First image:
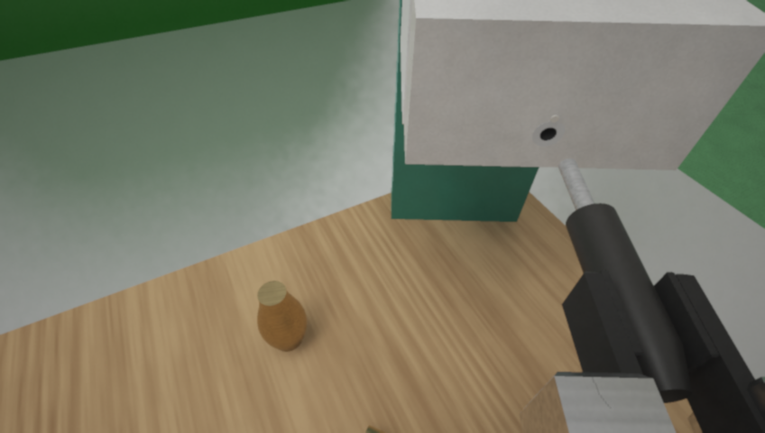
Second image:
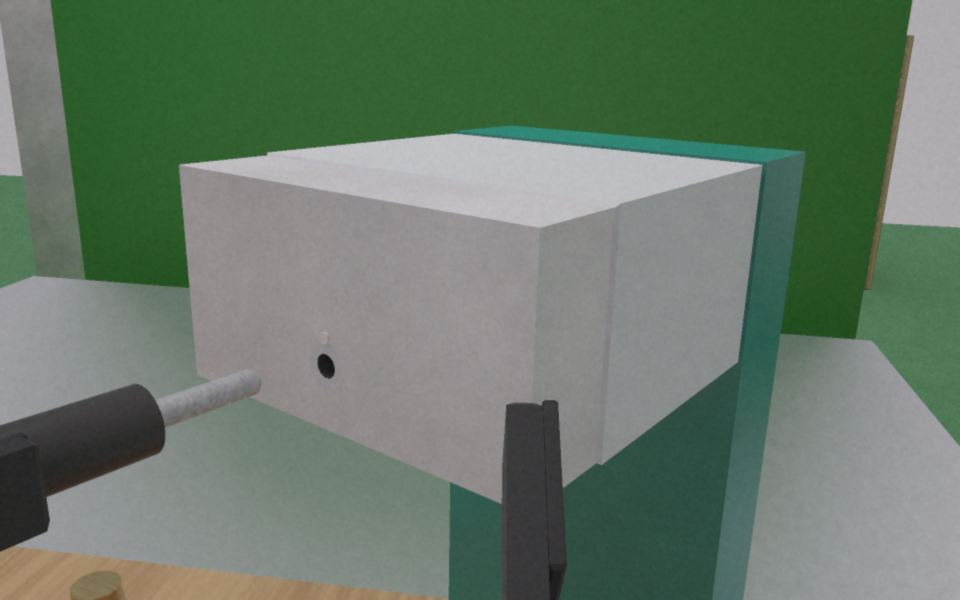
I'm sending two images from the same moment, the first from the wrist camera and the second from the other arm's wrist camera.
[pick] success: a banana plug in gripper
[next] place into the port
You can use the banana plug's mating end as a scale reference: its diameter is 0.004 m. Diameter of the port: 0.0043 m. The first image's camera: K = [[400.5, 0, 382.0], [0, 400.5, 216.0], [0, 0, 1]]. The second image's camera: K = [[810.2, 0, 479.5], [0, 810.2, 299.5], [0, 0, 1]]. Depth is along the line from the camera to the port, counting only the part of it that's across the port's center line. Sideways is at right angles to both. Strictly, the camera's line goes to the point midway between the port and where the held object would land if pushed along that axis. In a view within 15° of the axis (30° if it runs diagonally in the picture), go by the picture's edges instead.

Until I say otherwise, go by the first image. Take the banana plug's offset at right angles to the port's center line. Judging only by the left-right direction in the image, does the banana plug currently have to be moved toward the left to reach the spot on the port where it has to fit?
Yes
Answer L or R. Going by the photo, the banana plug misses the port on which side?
R
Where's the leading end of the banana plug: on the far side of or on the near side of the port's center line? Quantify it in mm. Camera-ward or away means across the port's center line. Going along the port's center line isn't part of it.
2 mm to the near side
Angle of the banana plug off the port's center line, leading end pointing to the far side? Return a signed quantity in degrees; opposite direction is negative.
0.5
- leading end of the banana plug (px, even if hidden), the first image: (566, 163)
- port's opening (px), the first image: (548, 134)
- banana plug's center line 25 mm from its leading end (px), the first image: (602, 246)
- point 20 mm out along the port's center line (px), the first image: (570, 186)
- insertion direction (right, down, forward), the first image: [0.02, -0.75, 0.66]
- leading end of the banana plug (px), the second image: (255, 380)
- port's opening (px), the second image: (326, 366)
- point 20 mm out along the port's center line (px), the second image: (222, 405)
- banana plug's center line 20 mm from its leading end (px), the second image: (130, 424)
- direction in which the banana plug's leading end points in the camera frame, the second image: [0.61, -0.21, 0.76]
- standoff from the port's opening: 14 mm
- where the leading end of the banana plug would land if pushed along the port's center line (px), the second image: (326, 355)
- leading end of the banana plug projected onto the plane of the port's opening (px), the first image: (551, 127)
